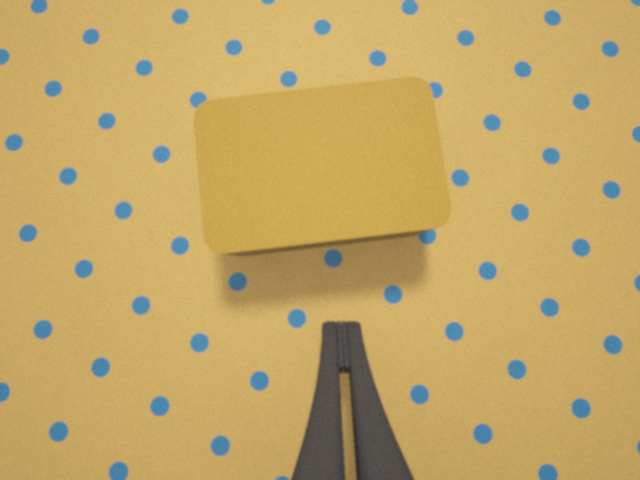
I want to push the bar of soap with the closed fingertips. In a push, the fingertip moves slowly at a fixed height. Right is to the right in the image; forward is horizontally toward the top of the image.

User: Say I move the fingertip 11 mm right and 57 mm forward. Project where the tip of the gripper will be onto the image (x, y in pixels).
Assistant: (364, 193)

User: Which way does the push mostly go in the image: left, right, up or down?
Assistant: up

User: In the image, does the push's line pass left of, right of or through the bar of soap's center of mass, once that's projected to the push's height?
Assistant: Right of it

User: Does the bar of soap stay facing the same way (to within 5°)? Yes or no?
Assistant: No
